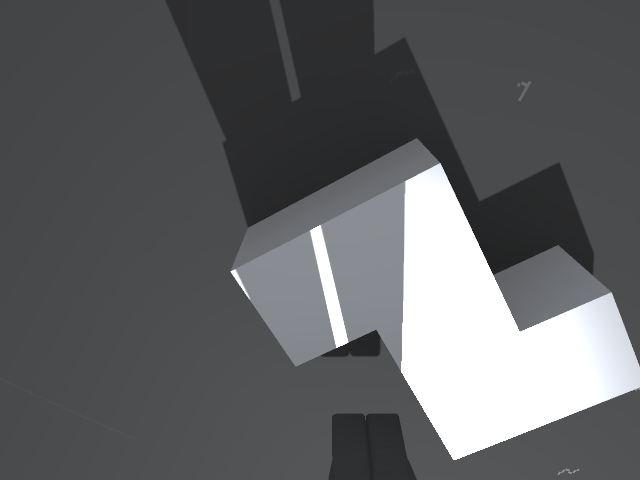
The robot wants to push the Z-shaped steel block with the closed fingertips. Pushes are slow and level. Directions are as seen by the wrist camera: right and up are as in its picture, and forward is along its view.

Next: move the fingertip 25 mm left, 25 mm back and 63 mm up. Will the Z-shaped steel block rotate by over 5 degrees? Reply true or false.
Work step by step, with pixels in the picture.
The push goes from [364, 430] to [260, 186].
In the picture, it goes mostly up.
The center of mass is at [435, 301]. Projected to the push's height, it's at [440, 314].
The push's line passes left of the center of mass.
Pushing up, left of the center of mass, turns it clockwise.
Answer: true
